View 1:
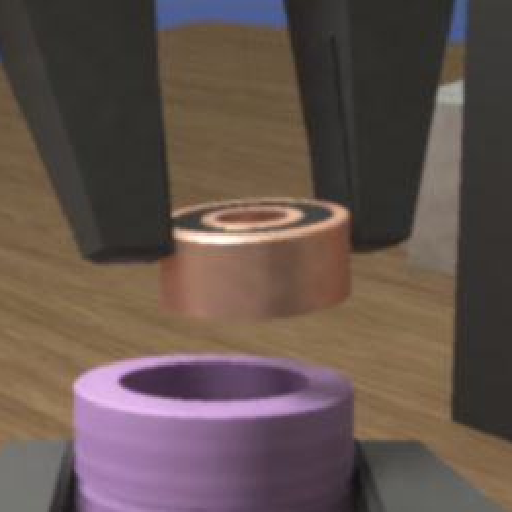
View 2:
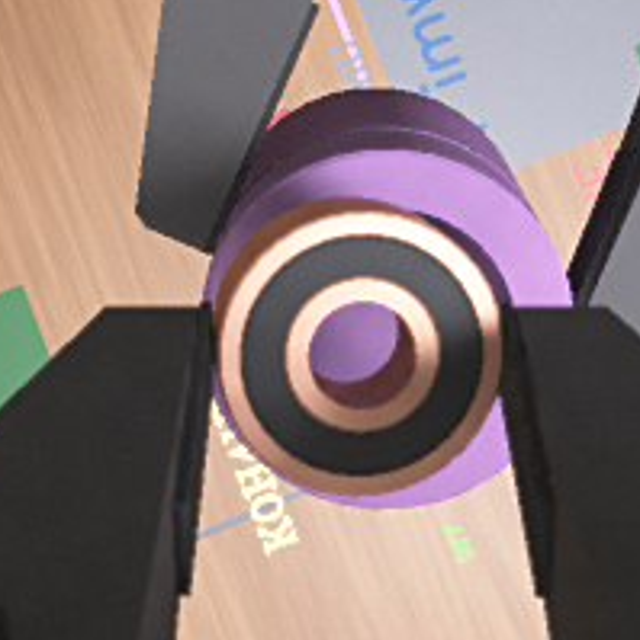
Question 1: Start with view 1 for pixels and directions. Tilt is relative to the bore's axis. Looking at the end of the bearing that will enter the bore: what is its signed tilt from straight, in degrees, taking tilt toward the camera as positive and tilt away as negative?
-8°
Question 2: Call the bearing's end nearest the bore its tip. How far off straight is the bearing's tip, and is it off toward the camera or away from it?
8°, away from the camera
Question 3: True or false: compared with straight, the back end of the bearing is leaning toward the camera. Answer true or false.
true
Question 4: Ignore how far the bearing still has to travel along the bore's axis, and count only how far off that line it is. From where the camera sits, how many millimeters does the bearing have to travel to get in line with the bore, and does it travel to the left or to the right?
5 mm, to the left
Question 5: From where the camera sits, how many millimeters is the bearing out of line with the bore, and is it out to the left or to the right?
5 mm, to the right
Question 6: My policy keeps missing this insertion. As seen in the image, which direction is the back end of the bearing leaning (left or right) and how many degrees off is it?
Left, 4 degrees
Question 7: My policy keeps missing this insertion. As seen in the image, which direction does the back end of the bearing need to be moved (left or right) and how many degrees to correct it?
Right, 4 degrees
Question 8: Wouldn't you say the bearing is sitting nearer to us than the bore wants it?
Yes
